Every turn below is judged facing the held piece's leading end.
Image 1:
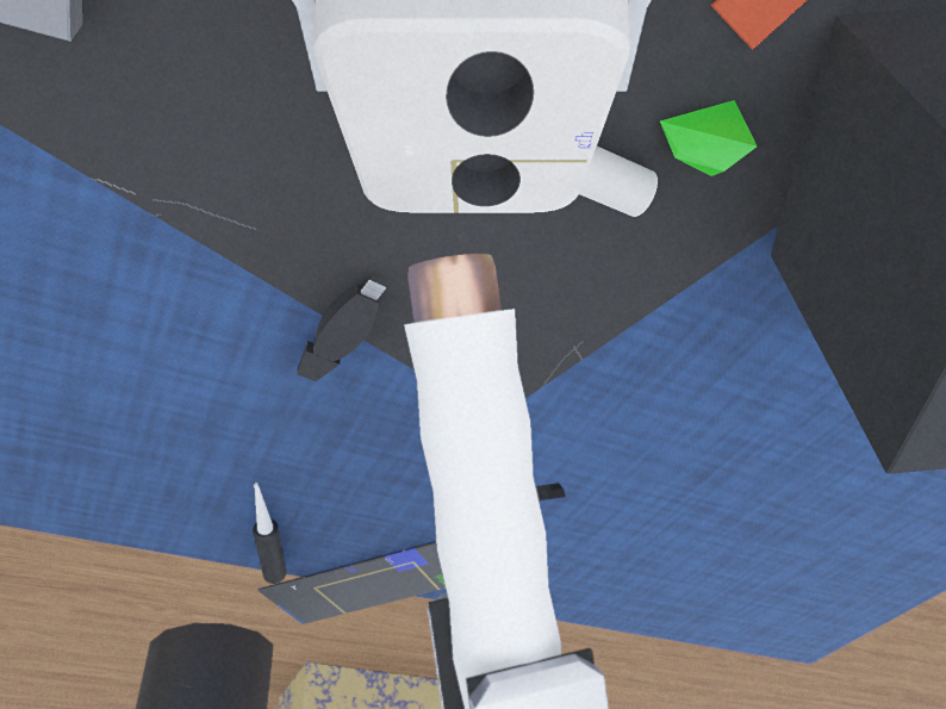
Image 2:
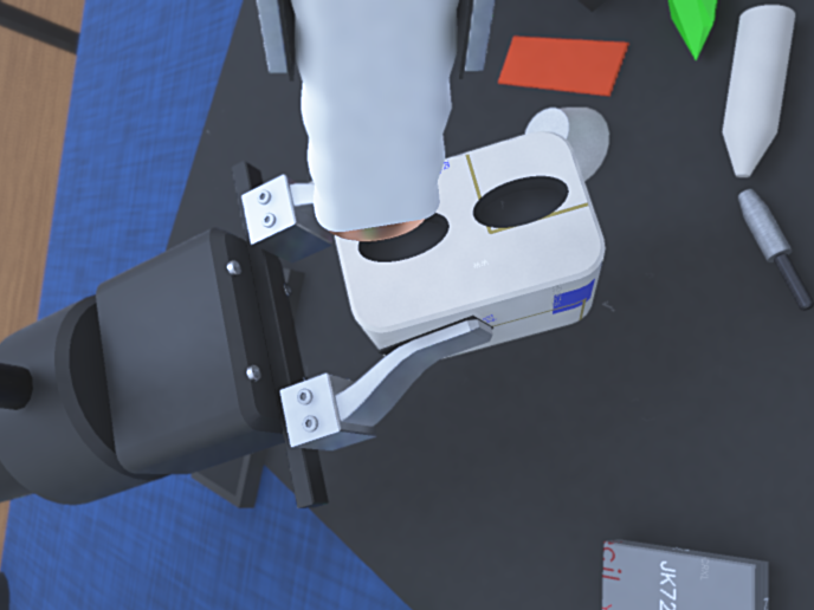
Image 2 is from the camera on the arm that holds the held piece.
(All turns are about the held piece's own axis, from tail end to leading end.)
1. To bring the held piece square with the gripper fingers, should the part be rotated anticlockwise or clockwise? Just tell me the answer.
Anticlockwise
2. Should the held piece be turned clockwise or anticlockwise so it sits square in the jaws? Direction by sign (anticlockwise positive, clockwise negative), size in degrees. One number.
10
